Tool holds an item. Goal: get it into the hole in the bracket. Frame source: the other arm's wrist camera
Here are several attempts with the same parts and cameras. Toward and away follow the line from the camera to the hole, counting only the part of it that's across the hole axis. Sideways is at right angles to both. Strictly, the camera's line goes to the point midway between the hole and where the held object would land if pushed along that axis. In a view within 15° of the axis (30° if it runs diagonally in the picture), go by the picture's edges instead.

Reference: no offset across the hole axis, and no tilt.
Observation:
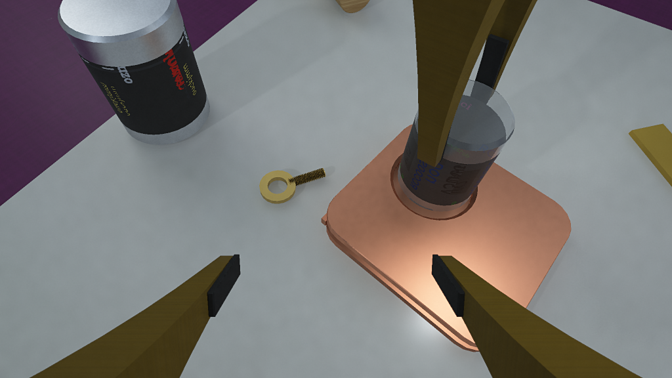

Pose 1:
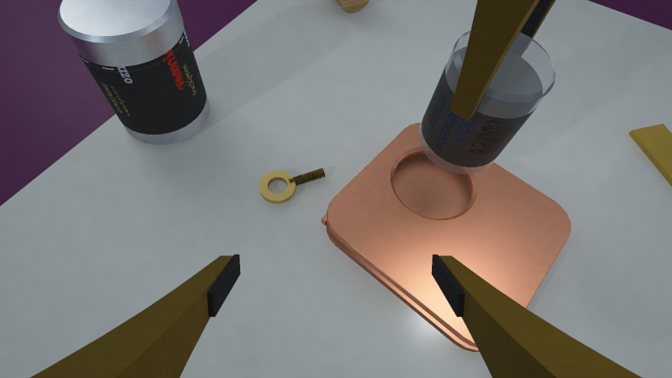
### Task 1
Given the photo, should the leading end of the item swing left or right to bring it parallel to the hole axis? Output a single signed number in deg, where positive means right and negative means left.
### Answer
3
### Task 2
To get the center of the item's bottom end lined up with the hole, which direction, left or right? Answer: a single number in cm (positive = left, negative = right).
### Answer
0.15
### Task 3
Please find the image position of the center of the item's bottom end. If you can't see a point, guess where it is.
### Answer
[456, 141]
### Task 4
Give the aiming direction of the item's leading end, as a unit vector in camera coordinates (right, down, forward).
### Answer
[-0.08, 0.47, 0.88]
